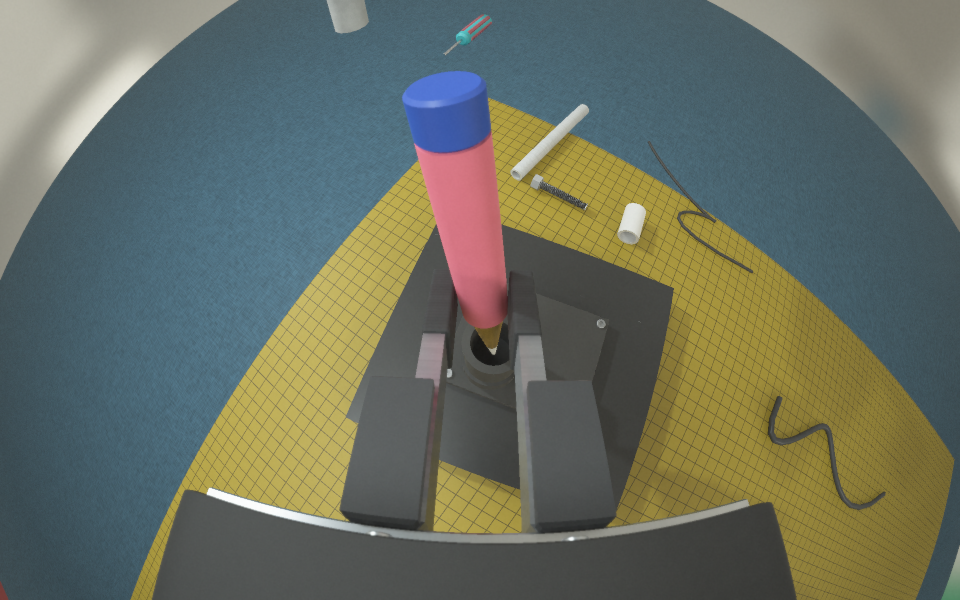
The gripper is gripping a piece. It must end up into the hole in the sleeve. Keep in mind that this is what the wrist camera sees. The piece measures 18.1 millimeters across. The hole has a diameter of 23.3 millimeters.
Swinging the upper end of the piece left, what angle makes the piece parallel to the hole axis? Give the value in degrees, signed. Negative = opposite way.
-6

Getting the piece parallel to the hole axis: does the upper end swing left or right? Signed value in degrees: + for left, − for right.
-6

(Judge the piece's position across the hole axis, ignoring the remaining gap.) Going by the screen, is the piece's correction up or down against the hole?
The correction is up on the screen.

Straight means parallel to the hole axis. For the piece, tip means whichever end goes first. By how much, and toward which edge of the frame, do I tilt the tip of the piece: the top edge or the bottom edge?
13° toward the top edge

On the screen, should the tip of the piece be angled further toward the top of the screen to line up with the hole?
Yes

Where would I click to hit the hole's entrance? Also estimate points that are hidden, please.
(493, 342)

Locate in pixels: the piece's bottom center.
(493, 352)

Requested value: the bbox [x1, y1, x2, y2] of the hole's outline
[470, 320, 516, 365]

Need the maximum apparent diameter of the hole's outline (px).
47

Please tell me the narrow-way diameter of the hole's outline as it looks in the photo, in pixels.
45

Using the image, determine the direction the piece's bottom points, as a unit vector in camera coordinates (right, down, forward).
[0.11, 0.55, 0.83]

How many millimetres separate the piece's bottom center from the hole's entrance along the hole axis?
Hard to tell from nearly end-on: probably 0 to 19 mm. A look from the side would settle it.

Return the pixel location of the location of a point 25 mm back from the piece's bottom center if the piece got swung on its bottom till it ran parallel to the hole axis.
(495, 340)

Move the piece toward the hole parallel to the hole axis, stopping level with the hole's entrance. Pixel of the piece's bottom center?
(493, 354)
